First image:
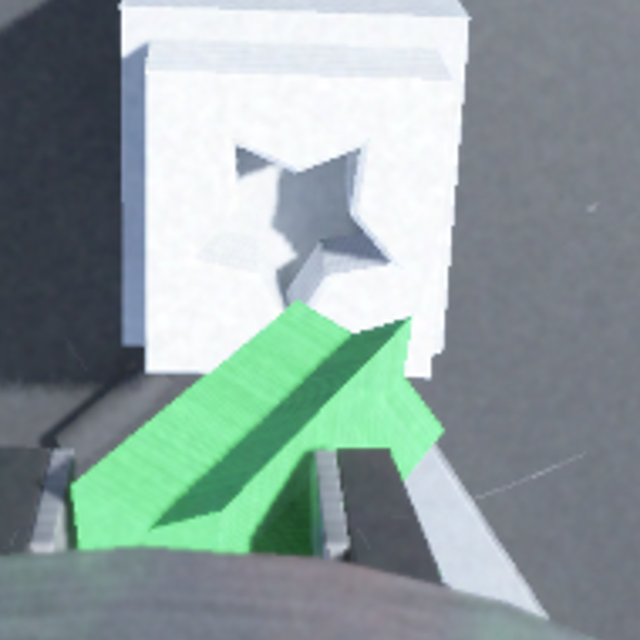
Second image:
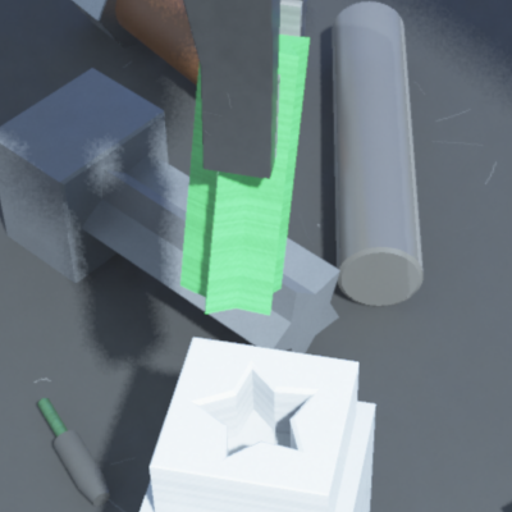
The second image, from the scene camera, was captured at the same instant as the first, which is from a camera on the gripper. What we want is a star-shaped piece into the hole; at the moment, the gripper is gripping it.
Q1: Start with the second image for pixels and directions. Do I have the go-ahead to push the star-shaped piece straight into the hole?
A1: Not yet. Tilt the star-shaped piece's tail end 7° left and 20° to the near side, pivoting on its tip. Shift the star-shaped piece 4.6 mm right and 4.3 mm to the far side. Then push it straight in.
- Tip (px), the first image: (352, 386)
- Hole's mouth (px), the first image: (294, 232)
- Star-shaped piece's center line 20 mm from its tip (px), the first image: (295, 445)
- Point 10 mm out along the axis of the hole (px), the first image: (296, 255)
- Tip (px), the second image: (232, 294)
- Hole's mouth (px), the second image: (257, 411)
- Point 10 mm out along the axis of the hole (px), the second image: (256, 386)
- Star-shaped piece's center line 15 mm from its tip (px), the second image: (239, 233)
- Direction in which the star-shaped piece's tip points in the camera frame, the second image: [-0.11, 0.91, 0.40]
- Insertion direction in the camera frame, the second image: [-0.01, 0.71, 0.70]
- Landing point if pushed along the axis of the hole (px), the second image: (239, 426)
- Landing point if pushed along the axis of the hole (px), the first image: (330, 256)
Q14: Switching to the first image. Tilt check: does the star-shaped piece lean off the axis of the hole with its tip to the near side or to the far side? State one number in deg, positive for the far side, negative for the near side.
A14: 6
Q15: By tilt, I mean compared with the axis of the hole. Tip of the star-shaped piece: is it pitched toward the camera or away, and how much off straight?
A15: Away, 6°
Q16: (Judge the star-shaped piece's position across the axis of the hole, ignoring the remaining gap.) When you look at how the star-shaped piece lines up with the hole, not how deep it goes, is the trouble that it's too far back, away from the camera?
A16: Yes
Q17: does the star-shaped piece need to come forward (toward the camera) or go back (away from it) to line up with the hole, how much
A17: forward, 4.2 mm
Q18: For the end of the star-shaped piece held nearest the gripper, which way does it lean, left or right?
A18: left
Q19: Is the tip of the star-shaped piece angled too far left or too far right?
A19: Too far right
